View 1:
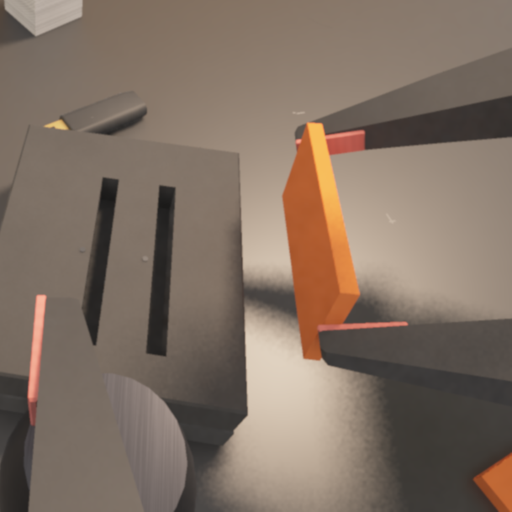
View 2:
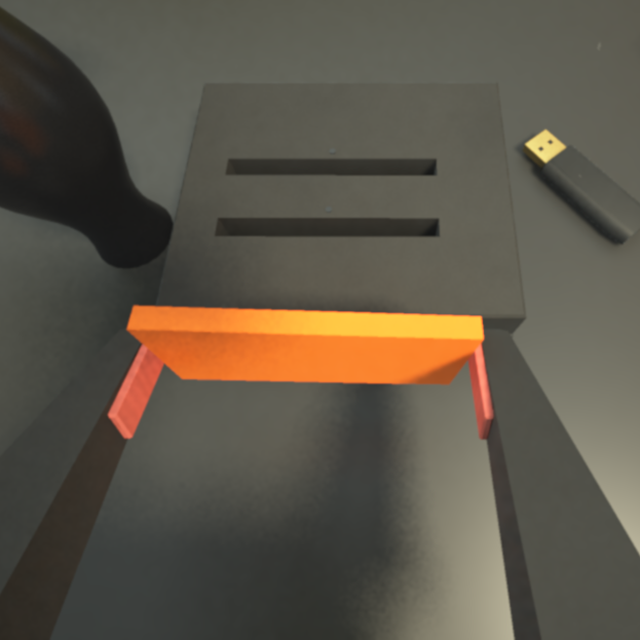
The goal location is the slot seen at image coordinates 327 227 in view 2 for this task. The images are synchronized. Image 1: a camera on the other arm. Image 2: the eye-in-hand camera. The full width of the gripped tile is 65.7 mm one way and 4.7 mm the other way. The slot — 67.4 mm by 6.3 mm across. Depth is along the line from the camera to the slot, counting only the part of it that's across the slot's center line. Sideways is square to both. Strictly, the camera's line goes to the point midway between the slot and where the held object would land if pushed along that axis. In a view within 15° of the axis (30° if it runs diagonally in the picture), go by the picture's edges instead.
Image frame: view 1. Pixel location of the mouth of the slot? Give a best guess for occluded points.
(162,261)
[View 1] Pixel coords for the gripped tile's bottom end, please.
(298,268)
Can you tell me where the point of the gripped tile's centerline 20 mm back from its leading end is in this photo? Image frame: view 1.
(315,230)
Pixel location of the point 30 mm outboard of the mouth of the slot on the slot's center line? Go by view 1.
(178,210)
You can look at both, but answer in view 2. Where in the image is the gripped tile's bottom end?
(318,372)
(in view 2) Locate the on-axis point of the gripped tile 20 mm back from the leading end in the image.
(314,347)
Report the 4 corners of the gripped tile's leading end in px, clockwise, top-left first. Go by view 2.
(186,360), (447,366), (449,384), (182,379)
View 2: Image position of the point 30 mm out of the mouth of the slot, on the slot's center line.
(313,170)
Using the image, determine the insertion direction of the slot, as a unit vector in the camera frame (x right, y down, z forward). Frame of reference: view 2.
[0.00, 0.43, 0.90]
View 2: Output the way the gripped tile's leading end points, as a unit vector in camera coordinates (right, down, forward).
[-0.08, 0.50, 0.86]
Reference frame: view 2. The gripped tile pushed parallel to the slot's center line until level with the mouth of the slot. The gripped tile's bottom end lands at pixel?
(322,377)
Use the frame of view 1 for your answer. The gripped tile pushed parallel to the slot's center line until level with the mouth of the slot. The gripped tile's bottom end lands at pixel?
(292,277)
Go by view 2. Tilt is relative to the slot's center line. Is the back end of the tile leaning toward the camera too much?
No
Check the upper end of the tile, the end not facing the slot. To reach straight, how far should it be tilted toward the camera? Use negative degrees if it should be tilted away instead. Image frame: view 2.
3°
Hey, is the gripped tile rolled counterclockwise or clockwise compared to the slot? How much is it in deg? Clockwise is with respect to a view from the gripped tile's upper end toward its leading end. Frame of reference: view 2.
0°
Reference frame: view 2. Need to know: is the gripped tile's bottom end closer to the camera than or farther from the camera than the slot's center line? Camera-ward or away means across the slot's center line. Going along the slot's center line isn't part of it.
Closer
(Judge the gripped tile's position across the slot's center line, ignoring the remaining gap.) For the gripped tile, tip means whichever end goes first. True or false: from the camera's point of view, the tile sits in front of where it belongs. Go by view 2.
True
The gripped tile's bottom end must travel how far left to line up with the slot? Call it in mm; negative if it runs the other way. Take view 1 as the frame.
40.6
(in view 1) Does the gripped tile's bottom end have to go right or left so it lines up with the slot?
Left
